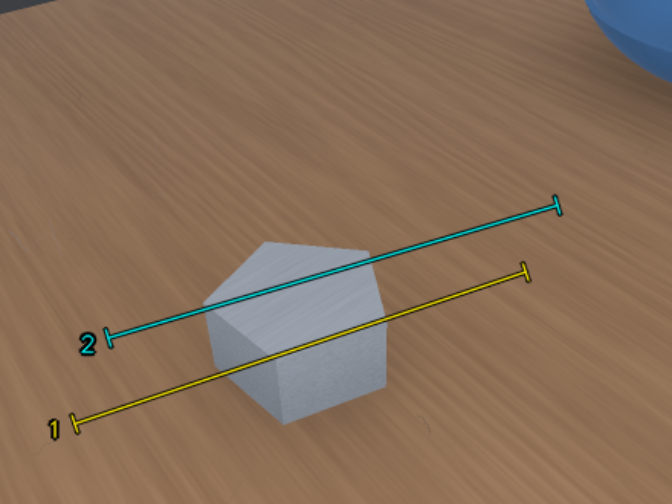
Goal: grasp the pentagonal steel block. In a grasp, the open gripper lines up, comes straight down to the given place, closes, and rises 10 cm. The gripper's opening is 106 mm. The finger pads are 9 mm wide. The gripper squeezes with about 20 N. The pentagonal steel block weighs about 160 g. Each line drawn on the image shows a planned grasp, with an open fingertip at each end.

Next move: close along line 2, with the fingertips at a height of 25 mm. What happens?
The fingers miss it, and close on air.
